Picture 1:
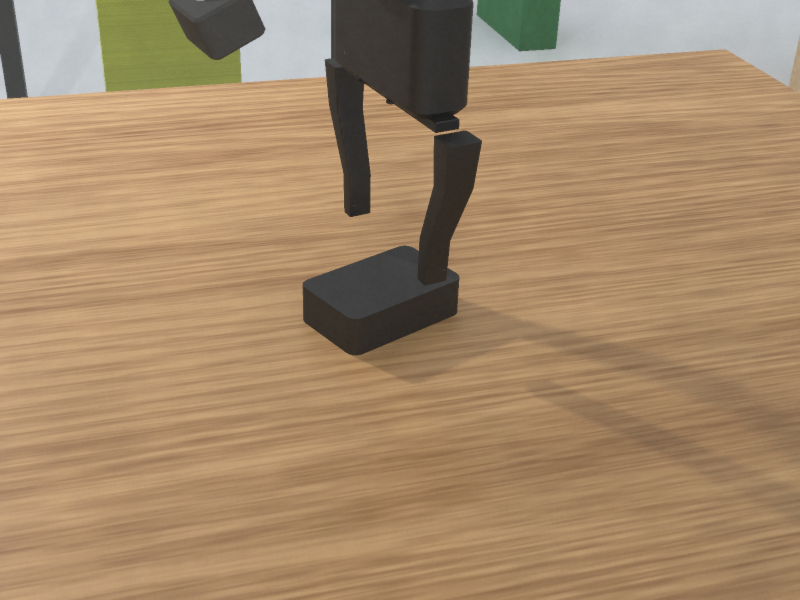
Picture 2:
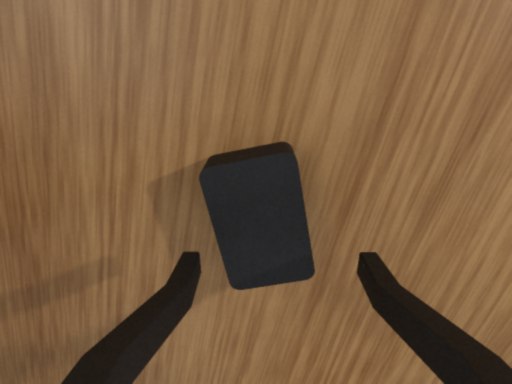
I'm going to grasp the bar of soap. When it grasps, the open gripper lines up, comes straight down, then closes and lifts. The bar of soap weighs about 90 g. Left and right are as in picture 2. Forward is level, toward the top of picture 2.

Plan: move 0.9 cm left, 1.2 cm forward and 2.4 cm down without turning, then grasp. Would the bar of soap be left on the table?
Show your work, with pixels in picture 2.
Open fingertips: (190, 222) and (333, 222)
Their height above the table: 1.8 cm
Way in: clear.
The fingers overlap it by 0.7 cm from their tips.
Width at the pads: 5.7 cm
Once gripped, the pads press on it about 10° from head-on.
Weight: about 90 g
Center of mass: (260, 218), 0.0 cm horizontally from the middle of where it's gripped
The pads can hold that.
Answer: No

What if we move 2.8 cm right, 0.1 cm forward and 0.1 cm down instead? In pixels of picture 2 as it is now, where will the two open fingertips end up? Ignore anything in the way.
(252, 261) and (409, 261)

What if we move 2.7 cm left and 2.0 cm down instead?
(162, 242) and (303, 242)

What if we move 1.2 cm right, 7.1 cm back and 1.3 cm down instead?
(228, 339) and (356, 340)

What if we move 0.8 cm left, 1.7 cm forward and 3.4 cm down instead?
(195, 208) and (332, 208)

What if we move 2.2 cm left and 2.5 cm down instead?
(172, 238) and (310, 238)
